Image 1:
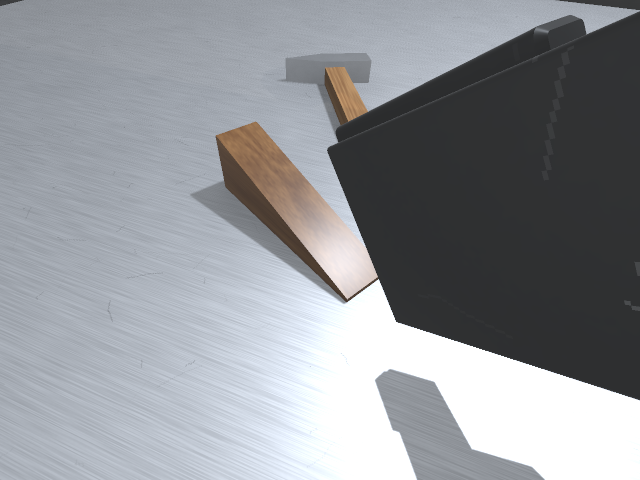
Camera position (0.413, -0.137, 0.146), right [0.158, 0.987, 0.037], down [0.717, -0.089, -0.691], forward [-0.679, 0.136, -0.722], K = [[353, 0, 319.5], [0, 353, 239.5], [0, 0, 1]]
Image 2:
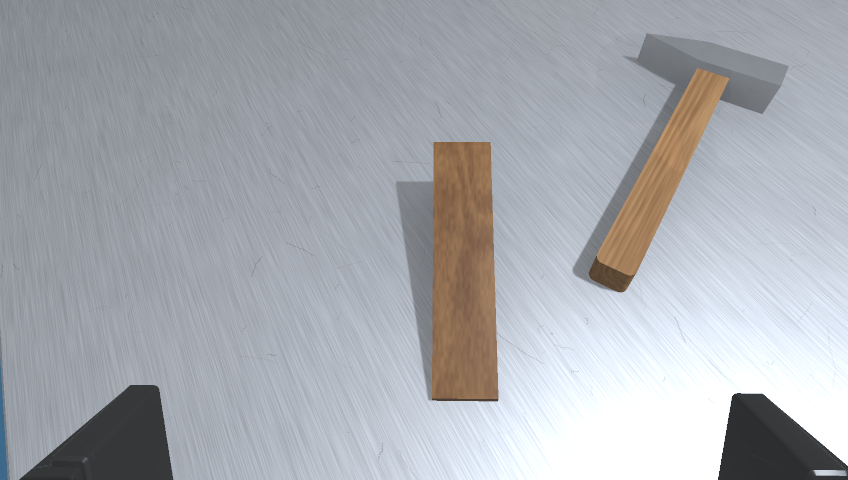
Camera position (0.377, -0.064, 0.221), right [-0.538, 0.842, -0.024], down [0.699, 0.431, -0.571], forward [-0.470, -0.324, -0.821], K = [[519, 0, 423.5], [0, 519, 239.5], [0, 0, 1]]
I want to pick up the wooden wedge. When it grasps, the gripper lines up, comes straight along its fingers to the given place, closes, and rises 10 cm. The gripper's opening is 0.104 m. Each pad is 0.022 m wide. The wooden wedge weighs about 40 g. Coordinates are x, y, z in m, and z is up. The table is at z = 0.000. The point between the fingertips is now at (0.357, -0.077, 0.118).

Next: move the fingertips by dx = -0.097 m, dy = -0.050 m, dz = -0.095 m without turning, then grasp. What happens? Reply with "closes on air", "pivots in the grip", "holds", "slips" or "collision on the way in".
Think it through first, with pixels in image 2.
Open fingertips: (344, 246) and (572, 247)
Their height above the table: 0.024 m
Way in: clear.
The fingers overlap it by 0.005 m from their tips.
Width at the pads: 0.027 m
Once gripped, the pads press on it head-on.
Weight: about 40 g
Center of mass: (462, 239)
The pads can hold that.
Answer: holds

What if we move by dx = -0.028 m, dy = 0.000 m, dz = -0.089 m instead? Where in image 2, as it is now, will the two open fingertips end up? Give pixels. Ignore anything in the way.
(335, 434) and (629, 439)
